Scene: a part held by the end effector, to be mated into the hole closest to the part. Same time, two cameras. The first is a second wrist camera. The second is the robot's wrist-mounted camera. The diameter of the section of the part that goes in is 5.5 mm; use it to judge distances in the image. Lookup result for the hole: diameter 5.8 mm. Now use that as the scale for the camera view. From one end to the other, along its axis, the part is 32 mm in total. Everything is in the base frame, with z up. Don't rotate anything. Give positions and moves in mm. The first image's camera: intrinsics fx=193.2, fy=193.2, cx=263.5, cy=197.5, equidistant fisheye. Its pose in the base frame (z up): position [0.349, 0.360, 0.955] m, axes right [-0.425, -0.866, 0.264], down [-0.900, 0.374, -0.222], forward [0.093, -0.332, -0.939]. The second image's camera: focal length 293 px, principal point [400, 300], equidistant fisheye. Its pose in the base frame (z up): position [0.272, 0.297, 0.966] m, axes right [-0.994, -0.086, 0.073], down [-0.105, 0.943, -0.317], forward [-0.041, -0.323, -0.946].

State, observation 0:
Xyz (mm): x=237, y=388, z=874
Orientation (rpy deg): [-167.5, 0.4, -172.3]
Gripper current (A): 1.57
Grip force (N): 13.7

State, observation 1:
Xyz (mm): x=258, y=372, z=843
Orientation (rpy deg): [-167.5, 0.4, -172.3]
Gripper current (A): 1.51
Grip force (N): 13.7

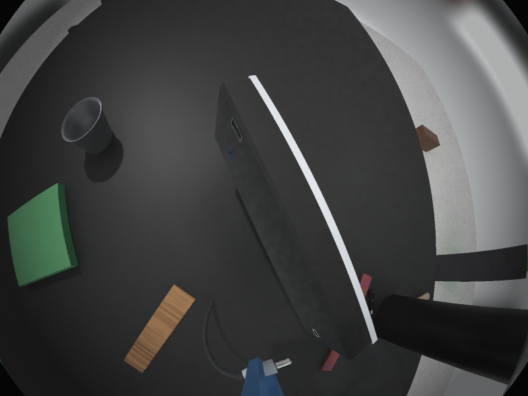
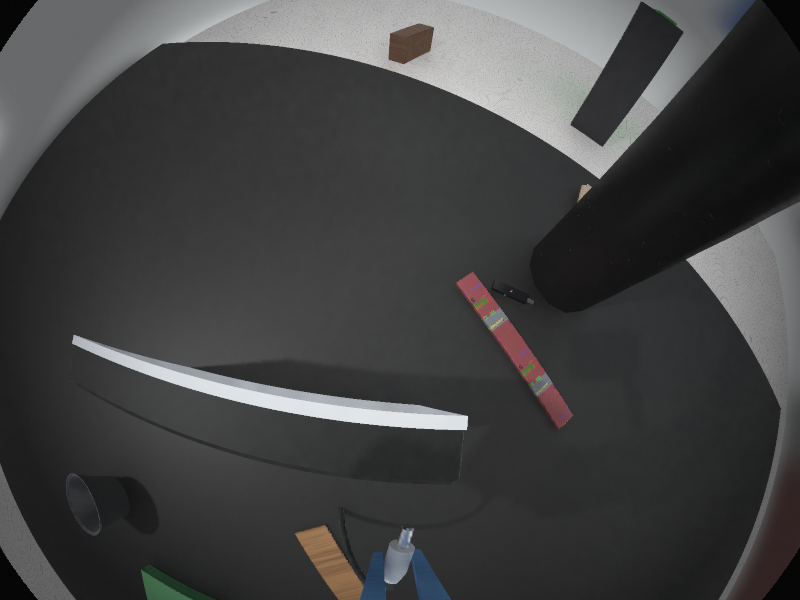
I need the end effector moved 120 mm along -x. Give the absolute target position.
x=138, y=372, z=843
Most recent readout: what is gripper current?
1.51 A
